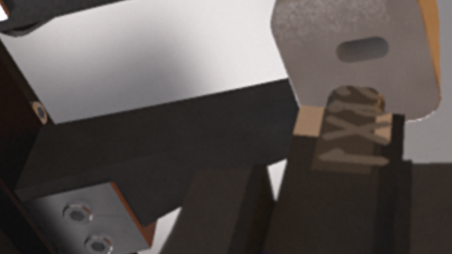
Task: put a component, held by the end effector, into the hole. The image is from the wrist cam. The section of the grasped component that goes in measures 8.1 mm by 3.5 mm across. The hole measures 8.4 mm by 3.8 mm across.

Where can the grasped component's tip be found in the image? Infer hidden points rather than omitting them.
(357, 94)
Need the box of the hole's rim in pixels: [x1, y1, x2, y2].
[335, 36, 389, 63]
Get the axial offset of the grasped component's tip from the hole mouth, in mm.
12
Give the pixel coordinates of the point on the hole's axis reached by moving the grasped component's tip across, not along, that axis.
(357, 94)
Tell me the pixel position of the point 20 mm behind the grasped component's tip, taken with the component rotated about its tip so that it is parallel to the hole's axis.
(348, 182)
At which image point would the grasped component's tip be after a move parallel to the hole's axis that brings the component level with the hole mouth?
(362, 50)
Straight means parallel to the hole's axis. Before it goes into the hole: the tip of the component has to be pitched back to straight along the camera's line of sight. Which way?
Toward the lens
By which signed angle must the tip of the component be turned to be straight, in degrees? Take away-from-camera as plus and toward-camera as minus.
-6°
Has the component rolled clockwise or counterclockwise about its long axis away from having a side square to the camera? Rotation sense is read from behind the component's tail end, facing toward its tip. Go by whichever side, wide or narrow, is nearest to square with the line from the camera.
Counterclockwise
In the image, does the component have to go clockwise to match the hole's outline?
No.
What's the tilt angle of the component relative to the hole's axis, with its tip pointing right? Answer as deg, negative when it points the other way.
1
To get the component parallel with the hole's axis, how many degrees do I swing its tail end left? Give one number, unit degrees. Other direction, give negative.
-1
